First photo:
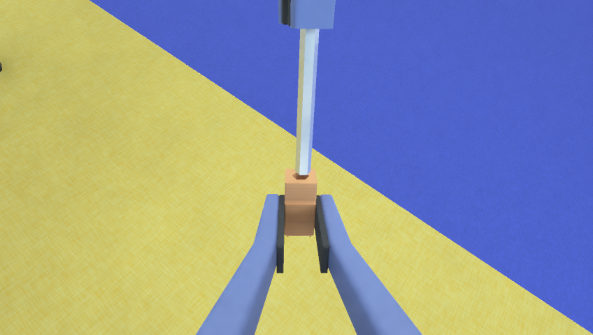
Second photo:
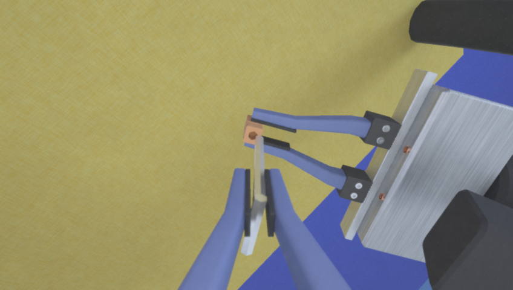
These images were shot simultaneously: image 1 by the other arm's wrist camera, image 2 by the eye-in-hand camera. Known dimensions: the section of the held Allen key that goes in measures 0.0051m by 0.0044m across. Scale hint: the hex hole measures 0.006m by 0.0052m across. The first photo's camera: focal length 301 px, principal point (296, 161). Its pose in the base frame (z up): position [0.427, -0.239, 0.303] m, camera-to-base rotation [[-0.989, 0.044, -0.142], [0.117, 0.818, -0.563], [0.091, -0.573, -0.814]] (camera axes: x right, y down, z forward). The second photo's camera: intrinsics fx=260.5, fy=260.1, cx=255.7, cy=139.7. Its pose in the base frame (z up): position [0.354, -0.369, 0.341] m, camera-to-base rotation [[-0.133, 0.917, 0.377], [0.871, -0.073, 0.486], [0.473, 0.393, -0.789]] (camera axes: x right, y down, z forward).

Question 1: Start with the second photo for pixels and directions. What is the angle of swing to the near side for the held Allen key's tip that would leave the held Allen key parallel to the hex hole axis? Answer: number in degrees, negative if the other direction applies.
+1
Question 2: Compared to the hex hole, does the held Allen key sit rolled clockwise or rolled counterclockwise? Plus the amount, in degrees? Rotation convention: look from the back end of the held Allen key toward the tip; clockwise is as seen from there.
Unclear from this view: probably between 19° clockwise and 9° counterclockwise. A closer look or another angle would help.
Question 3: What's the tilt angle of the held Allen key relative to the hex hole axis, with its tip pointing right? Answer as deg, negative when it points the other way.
+1
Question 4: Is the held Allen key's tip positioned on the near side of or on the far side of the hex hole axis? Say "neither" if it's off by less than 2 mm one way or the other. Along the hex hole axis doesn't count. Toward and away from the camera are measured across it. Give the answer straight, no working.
neither
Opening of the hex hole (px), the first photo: (300, 175)
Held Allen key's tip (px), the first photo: (302, 172)
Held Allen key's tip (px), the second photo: (259, 138)
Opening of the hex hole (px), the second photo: (252, 135)
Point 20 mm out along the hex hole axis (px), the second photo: (253, 149)
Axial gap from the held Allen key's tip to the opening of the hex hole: 3 mm
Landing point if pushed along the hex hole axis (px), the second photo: (259, 136)
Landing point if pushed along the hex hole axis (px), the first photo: (302, 181)
